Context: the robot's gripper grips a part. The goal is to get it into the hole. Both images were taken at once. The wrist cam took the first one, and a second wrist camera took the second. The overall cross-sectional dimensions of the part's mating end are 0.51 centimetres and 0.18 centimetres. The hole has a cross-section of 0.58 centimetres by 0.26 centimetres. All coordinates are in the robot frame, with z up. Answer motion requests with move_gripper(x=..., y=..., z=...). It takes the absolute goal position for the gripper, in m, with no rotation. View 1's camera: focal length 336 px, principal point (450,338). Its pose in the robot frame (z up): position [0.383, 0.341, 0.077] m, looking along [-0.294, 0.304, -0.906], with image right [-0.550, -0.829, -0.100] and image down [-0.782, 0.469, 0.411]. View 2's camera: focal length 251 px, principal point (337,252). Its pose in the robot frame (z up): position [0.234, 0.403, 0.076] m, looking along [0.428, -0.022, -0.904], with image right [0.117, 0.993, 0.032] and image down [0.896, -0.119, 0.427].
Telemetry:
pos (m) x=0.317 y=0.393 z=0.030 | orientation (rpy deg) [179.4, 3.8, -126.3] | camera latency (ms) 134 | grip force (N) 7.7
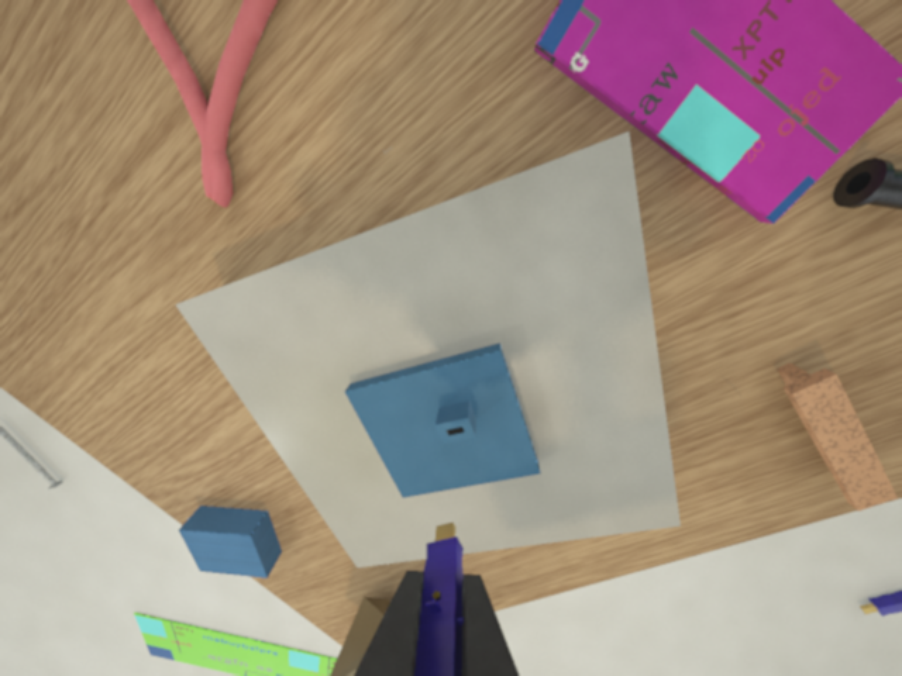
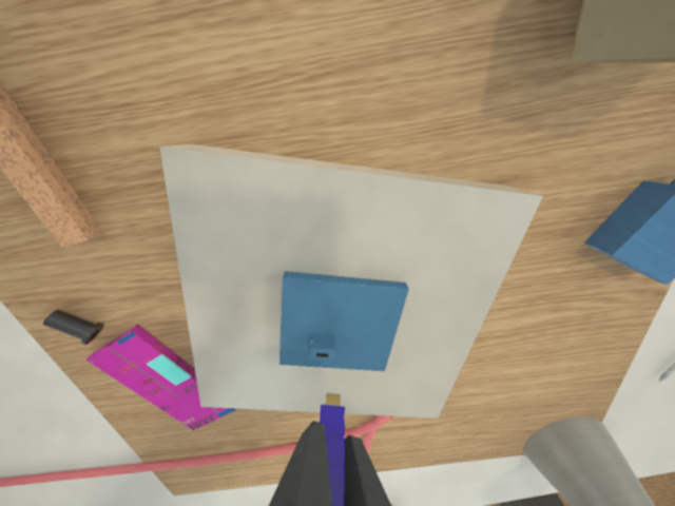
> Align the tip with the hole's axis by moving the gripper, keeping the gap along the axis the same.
move_gripper(x=0.325, y=0.387, z=0.030)
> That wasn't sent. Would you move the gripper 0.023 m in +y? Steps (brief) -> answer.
Now at x=0.317 y=0.393 z=0.030
Move by x=0.000 y=0.023 z=0.000
x: 0.317 + 0.000 = 0.317
y: 0.393 + 0.023 = 0.416
z: 0.030 + 0.000 = 0.030
Final answer: move_gripper(x=0.317, y=0.416, z=0.030)
